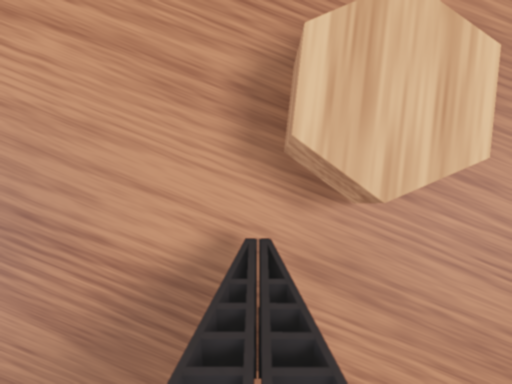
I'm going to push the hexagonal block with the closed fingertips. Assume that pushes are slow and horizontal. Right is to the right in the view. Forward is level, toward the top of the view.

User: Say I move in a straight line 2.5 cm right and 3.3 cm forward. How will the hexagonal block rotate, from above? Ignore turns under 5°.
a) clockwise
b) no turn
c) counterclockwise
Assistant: b
